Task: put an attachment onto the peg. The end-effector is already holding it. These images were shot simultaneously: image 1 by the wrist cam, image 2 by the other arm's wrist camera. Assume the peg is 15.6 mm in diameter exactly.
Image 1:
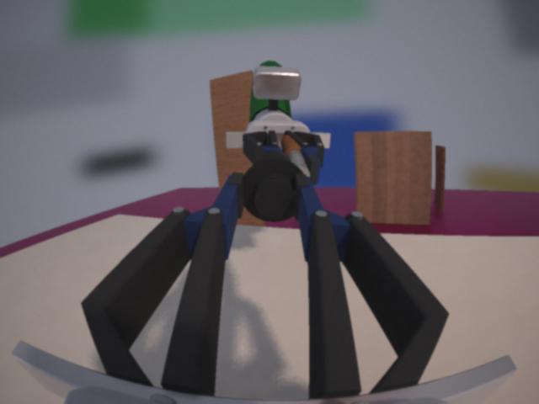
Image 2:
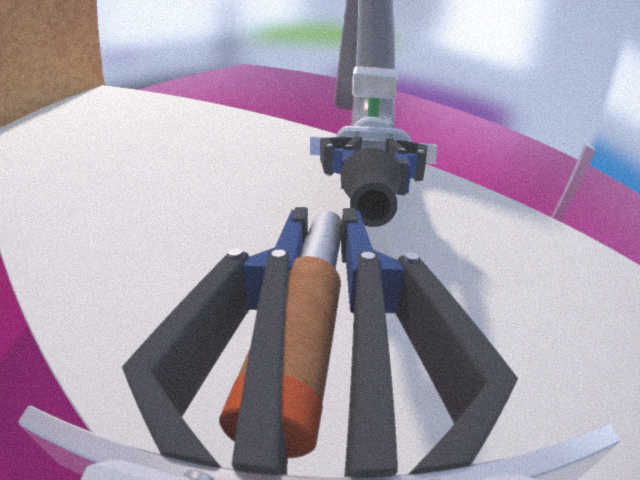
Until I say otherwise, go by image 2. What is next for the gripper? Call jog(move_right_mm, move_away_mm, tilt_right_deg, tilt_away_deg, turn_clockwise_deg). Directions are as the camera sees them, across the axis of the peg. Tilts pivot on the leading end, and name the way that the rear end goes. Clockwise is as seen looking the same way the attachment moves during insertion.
jog(-21.8, 10.9, 1, 1, 0)
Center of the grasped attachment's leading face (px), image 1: (272, 166)
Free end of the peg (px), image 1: (300, 175)
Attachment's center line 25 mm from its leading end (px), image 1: (273, 177)
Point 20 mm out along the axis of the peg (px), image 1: (302, 185)
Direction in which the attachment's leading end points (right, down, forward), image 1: [-0.02, -0.41, 0.91]
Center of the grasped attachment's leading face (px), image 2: (373, 205)
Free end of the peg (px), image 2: (327, 225)
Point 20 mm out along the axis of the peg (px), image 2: (331, 211)
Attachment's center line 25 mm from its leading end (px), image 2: (372, 189)
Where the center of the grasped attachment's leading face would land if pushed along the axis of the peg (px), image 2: (374, 210)
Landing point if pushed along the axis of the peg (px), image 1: (272, 163)
